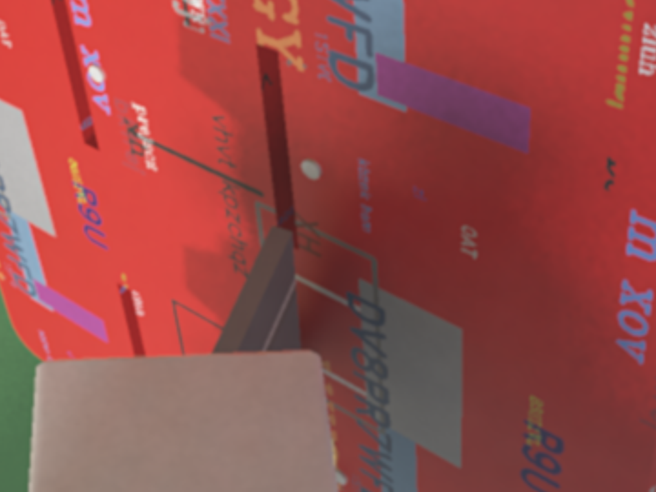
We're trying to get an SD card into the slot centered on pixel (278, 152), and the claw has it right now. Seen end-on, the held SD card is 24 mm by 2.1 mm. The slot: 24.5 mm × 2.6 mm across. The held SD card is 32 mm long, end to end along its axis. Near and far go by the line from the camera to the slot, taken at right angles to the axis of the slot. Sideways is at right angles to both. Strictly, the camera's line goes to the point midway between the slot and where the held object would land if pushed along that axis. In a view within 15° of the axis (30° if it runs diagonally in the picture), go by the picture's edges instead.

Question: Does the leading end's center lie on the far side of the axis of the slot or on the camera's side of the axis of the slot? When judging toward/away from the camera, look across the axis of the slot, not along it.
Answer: Far side
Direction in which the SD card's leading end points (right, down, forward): [0.41, -0.76, 0.51]

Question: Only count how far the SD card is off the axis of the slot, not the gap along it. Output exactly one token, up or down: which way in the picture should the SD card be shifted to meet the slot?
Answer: up
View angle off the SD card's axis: 62.8°

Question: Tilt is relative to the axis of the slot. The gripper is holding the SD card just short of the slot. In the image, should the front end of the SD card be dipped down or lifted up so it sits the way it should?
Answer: down
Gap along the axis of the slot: 2.3 mm

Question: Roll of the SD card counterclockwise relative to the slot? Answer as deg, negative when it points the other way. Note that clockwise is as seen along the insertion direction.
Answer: -8.9

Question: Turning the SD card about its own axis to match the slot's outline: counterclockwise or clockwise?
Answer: Counterclockwise
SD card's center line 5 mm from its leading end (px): (269, 332)
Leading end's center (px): (288, 291)
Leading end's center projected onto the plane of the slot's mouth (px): (302, 278)
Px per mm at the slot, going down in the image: 10.5
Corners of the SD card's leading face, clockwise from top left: (272, 223), (293, 230), (301, 350), (283, 344)
